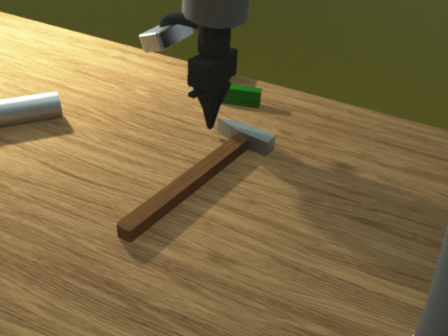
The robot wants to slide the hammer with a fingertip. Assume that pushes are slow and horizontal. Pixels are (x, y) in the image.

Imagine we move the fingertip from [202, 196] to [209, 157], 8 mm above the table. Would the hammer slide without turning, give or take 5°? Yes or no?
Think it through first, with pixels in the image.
In the image, it goes mostly up.
The center of mass is at [240, 143].
The push's line passes left of the center of mass.
Pushing up, left of the center of mass, turns it clockwise.
Answer: No
